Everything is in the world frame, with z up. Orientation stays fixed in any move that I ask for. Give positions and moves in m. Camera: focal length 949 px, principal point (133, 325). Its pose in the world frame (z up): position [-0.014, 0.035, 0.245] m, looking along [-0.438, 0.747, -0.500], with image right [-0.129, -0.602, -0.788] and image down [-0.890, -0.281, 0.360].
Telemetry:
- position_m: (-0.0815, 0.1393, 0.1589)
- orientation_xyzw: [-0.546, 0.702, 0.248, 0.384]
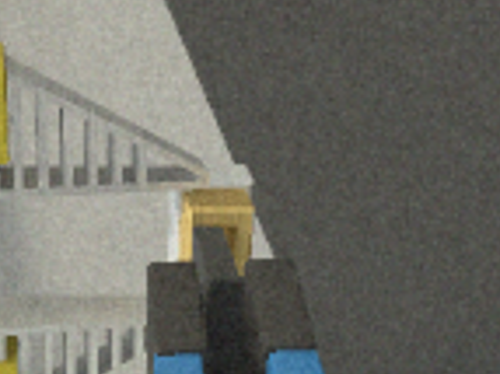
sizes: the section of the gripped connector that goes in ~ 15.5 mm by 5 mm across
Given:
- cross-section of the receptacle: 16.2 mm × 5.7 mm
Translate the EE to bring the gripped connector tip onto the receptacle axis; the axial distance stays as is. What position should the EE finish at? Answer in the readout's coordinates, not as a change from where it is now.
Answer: (-0.0829, 0.1377, 0.1566)

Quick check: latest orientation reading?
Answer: [-0.546, 0.702, 0.248, 0.384]
